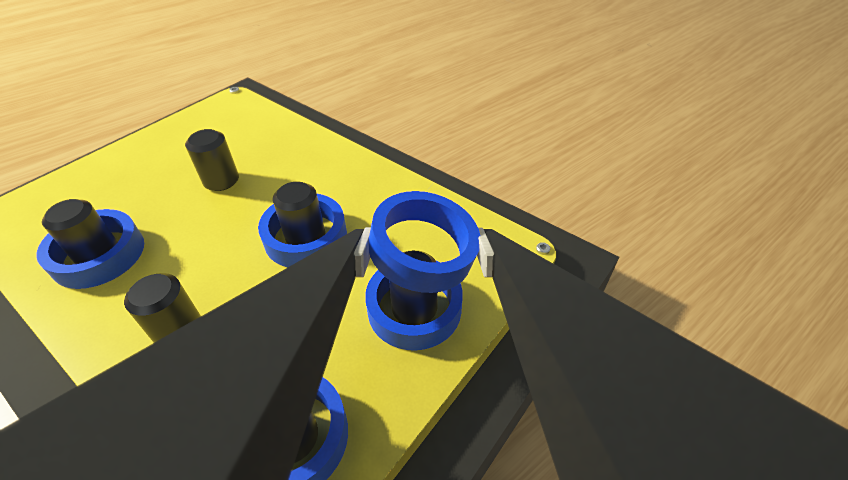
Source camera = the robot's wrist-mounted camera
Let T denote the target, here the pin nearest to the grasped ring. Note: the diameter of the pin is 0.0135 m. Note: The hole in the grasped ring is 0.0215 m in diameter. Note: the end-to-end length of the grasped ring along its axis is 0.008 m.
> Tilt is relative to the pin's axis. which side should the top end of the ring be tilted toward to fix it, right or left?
left
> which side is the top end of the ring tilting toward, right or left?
right
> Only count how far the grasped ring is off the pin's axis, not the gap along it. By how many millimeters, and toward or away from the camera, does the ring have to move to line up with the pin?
1.7 mm toward the camera.
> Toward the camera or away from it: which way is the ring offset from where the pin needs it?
Away
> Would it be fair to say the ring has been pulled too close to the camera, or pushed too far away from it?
pushed
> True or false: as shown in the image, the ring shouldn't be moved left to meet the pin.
False
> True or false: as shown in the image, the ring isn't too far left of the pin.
True
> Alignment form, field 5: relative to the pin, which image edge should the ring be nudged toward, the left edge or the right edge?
Left edge
